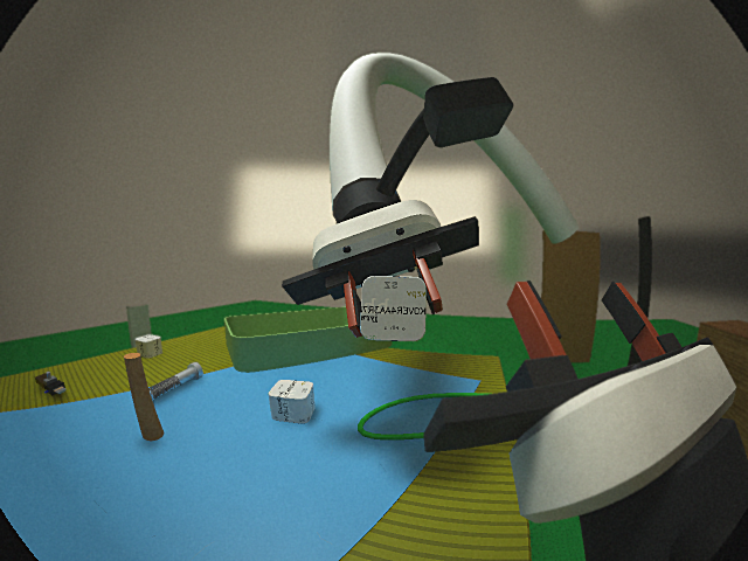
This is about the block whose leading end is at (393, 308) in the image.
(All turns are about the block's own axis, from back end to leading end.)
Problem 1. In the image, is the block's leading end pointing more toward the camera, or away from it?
Toward
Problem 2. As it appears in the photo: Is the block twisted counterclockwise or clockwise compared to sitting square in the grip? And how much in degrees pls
Clockwise, 19°
